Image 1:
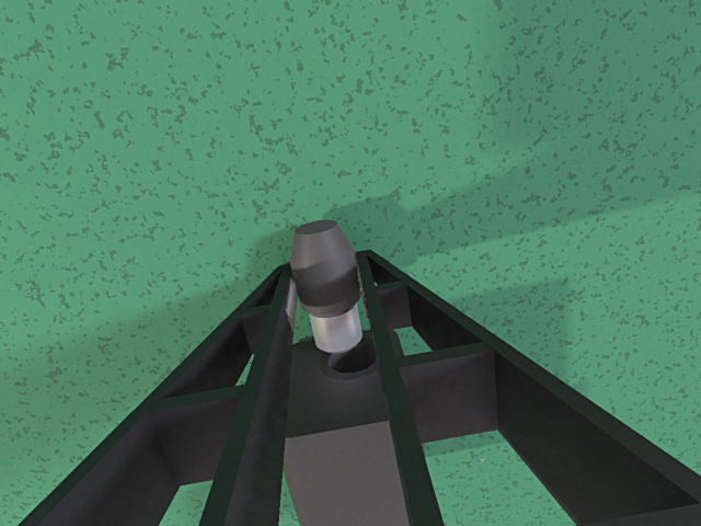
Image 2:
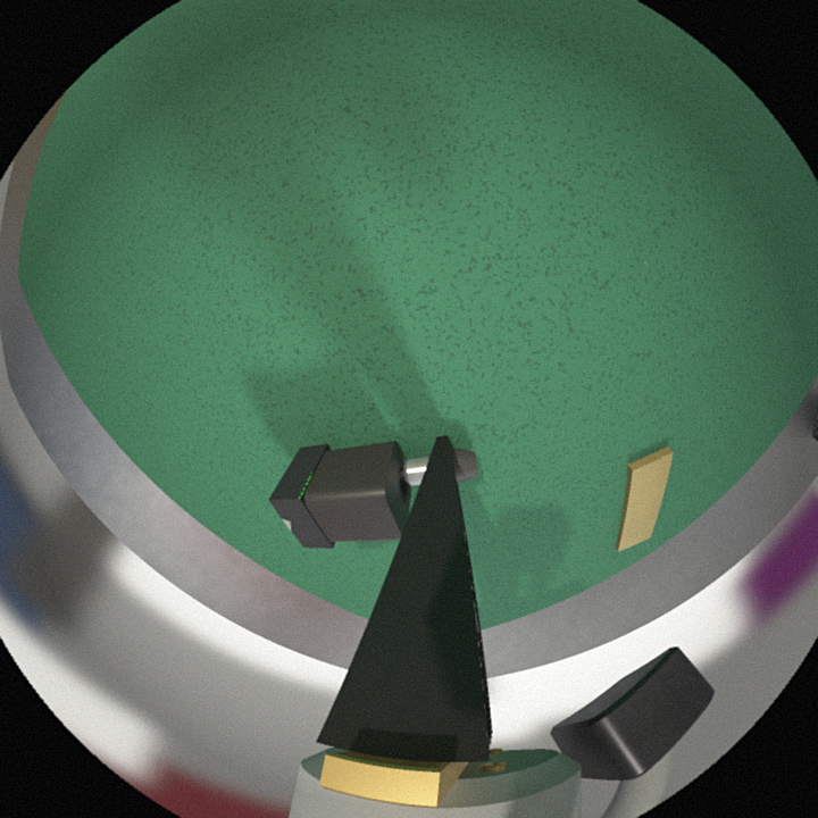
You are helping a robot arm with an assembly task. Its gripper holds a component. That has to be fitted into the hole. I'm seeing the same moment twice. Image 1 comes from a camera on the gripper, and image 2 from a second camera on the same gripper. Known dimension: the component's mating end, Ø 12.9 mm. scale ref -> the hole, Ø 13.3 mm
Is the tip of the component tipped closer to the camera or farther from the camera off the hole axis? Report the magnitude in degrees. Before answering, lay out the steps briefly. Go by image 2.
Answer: If it were straight, the component would be seen about 77° from end-on
It's seen about 77° from end-on
Its back end leans 77 - 77 = 0°
Answer: 0°

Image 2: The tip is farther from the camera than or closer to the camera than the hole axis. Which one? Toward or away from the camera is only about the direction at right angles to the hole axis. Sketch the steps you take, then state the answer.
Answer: Image 2: tip at (406,473), hole at (403,484)
Image 1: tip at (340,343), hole at (352,357)
Let g be the gap along the axis, d the offset away from image 2's camera, and s the offset downward in image 2
s ≈ -5.5 mm
In image 2 it looks 2.0 mm out along the axis: 0.97 g + 0.25 d + 0.01 s = 2.0
In image 1 it looks -2.7 mm across the axis (right is positive): 0.7 d + 0.72 s = -2.7
Solving: g = 1.7 mm, d = 1.8 mm
Answer: Farther

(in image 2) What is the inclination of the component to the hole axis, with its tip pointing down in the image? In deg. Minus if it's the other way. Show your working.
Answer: Tip at (406,473)
30 mm back along its center line: (468,464)
If it were straight, that would be at (468,464)
The difference has a component of 0.0 px up in the image
At about 2.13 px/mm, that's 0.0 / 2.13 = 0.0 mm
Its back end leans asin(0.0 / 30) = 0° that way
Answer: 0

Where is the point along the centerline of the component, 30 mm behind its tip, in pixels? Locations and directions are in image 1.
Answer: (319,242)

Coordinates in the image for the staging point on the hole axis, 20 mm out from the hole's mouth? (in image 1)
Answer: (339,290)

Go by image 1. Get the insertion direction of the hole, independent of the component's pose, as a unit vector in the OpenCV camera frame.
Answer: [0.17, 0.91, 0.37]

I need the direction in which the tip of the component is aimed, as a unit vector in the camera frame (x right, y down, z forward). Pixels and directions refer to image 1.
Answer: [0.17, 0.91, 0.37]

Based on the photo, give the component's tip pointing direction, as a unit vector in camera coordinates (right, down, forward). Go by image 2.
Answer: [-0.97, 0.17, 0.19]

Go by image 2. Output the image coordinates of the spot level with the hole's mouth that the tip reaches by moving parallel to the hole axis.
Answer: (403,473)

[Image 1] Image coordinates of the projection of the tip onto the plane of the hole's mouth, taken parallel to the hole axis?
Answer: (341,348)

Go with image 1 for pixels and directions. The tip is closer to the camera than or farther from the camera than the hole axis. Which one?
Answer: Farther

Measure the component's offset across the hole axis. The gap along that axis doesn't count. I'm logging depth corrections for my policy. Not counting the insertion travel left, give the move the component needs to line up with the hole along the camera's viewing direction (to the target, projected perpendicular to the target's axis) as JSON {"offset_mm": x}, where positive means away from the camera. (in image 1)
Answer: {"offset_mm": -5.2}
